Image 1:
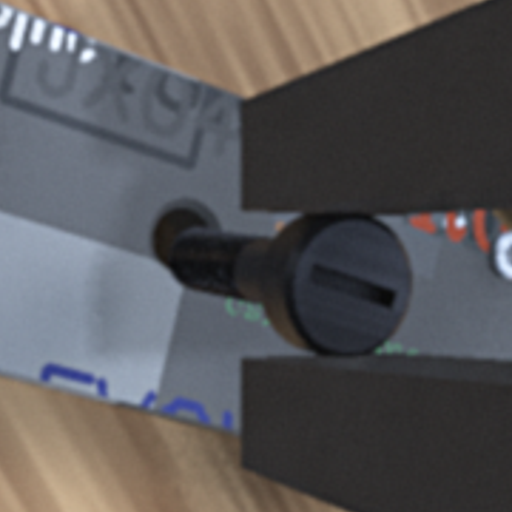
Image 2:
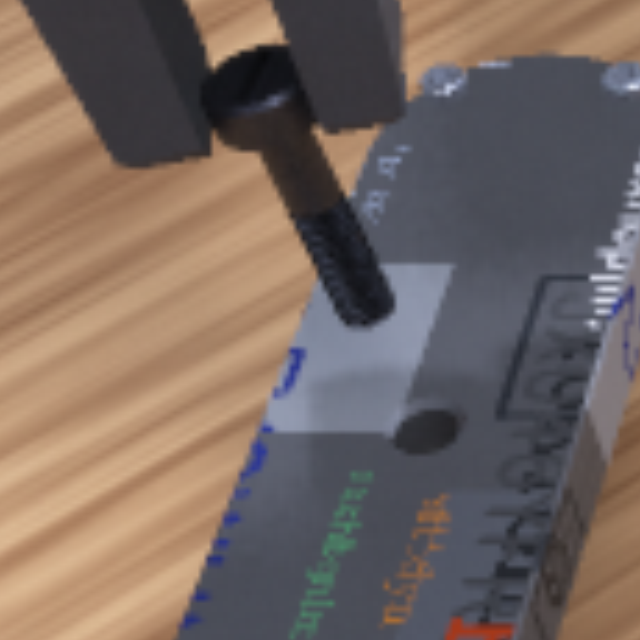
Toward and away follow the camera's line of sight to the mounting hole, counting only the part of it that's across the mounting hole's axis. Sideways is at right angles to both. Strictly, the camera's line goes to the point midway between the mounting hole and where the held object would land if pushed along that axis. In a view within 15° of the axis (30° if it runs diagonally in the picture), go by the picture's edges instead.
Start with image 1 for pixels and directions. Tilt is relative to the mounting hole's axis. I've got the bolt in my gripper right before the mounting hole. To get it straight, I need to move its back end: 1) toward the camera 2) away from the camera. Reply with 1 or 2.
2
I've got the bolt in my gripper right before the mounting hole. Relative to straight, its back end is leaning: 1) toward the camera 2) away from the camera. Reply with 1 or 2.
1
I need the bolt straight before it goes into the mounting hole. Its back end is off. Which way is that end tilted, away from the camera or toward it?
Toward the camera.
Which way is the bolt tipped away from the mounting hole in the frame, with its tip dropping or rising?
rising
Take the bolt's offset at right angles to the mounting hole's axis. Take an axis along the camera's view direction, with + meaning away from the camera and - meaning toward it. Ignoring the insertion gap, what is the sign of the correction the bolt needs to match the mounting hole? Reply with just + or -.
+
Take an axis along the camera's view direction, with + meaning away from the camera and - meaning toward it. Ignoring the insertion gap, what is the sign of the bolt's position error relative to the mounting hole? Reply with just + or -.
-
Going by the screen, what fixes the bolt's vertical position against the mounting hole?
Bring it higher
